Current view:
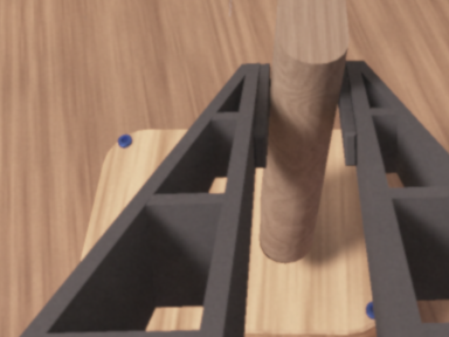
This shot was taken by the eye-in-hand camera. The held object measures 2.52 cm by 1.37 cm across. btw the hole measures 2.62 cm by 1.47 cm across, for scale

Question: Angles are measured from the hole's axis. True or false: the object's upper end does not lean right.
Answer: false
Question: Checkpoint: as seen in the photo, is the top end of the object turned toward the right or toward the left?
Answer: right
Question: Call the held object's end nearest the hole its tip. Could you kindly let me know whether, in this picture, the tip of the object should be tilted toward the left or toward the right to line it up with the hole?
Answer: The tip should be tilted toward the right.
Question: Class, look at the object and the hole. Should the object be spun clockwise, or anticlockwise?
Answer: clockwise
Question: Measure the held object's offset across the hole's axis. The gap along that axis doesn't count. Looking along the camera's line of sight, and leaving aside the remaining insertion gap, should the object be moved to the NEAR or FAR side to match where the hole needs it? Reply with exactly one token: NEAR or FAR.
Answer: FAR
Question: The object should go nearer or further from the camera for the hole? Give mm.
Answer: Further, 6.6 mm.
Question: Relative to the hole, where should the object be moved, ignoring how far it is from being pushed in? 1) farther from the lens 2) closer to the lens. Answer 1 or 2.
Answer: 1
